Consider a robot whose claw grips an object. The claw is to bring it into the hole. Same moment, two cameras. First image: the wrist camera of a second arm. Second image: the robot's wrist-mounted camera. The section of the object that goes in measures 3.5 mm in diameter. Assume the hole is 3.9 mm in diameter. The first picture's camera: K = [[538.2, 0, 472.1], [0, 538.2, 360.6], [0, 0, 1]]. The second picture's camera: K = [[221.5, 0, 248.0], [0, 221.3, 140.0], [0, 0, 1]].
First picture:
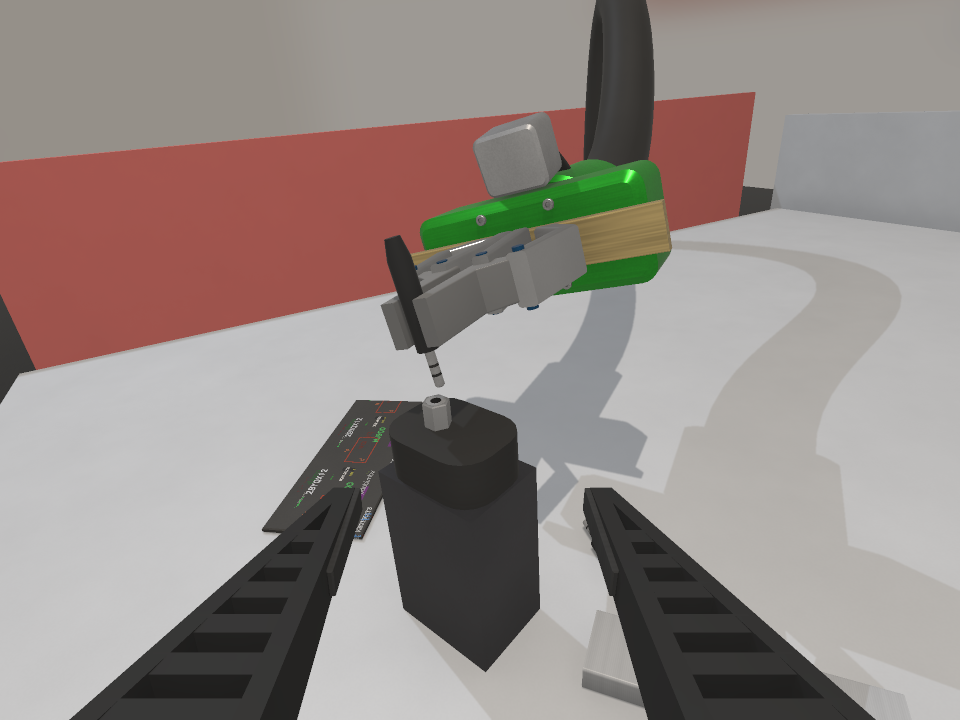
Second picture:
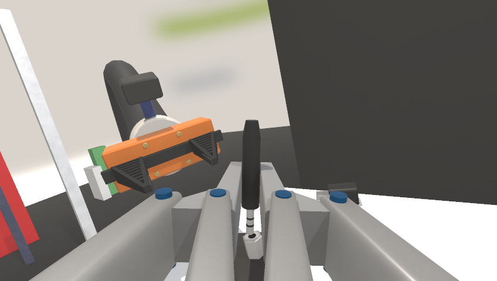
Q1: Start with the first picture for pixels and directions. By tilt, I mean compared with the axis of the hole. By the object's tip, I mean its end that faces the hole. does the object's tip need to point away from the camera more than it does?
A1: yes
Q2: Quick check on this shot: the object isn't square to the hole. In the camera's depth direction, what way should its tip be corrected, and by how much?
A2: Away from the camera, 7°
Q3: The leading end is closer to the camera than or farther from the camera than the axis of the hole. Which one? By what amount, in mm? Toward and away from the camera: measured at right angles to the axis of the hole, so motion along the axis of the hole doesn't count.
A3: farther, 2.9 mm
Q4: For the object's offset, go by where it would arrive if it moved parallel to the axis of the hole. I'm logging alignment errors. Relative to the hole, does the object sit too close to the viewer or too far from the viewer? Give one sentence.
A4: It sits too far from the viewer.
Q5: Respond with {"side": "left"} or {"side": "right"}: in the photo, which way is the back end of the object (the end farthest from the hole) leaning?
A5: {"side": "left"}
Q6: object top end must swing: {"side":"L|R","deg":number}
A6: {"side":"R","deg":11}
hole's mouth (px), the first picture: (435, 400)
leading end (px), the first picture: (440, 385)
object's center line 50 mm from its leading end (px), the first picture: (394, 244)
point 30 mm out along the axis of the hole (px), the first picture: (426, 319)
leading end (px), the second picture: (249, 233)
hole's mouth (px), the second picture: (252, 235)
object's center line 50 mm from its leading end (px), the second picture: (251, 126)
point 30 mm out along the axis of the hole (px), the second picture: (238, 178)
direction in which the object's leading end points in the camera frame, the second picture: [-0.01, 0.98, 0.19]
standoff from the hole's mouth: 3.9 mm
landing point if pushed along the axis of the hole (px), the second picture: (251, 240)
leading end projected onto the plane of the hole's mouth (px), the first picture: (441, 395)
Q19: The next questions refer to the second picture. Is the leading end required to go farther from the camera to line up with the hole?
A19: yes
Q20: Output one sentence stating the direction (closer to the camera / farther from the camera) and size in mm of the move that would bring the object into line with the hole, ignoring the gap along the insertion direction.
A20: Move it 3.5 mm farther from the camera.
